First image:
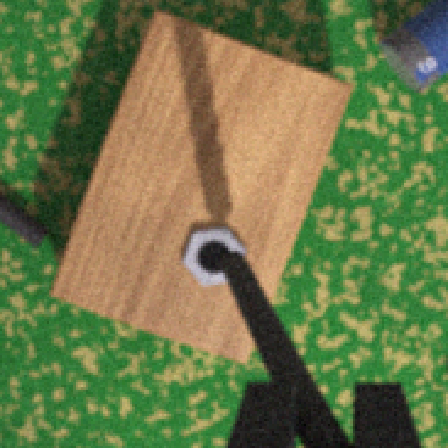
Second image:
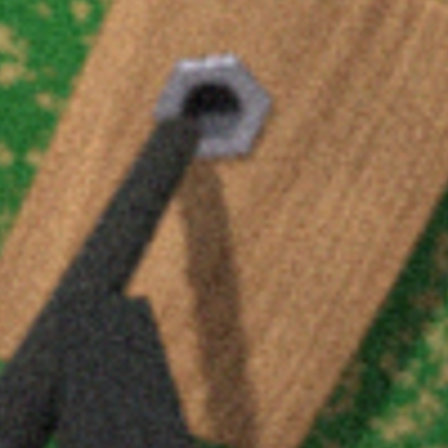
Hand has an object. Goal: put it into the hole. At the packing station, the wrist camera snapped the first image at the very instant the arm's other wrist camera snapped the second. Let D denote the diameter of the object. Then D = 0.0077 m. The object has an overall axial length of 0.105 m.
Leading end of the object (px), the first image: (233, 263)
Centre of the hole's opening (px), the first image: (214, 257)
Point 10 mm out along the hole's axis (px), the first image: (215, 264)
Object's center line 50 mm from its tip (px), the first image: (268, 334)
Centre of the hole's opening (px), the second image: (211, 110)
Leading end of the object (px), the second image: (176, 137)
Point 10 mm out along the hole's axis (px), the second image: (208, 135)
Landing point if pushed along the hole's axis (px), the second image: (181, 111)
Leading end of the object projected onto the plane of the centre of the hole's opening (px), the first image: (231, 255)

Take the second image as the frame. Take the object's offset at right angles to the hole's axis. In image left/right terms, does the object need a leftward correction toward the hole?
No

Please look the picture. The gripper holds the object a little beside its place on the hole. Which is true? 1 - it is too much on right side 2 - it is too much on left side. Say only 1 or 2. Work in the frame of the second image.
2

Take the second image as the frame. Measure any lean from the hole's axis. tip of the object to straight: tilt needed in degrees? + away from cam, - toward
-6°

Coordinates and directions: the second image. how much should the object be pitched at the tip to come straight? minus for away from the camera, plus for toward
+6°

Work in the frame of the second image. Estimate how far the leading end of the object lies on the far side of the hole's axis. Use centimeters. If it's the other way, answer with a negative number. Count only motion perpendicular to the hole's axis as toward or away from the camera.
0.09

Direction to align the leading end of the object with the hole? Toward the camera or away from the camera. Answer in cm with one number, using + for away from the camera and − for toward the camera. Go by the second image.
-0.09

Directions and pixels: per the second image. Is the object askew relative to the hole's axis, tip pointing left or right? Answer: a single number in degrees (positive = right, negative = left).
6

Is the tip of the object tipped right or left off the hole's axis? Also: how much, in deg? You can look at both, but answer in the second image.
Right, 6°

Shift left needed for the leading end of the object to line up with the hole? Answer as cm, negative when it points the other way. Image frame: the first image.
0.49

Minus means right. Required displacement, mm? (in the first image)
4.9 mm
